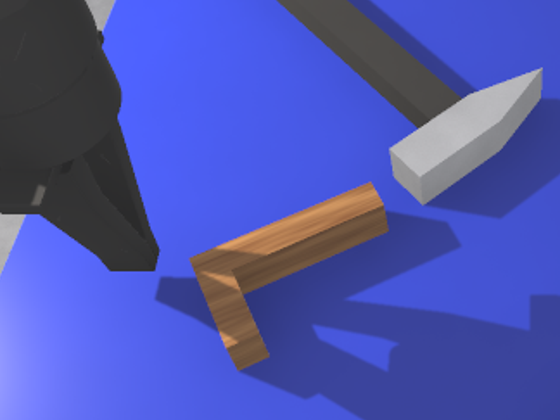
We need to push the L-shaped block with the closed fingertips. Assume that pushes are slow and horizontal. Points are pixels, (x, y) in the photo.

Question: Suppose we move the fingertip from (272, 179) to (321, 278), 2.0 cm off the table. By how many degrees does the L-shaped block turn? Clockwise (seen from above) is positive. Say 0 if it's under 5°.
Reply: 47
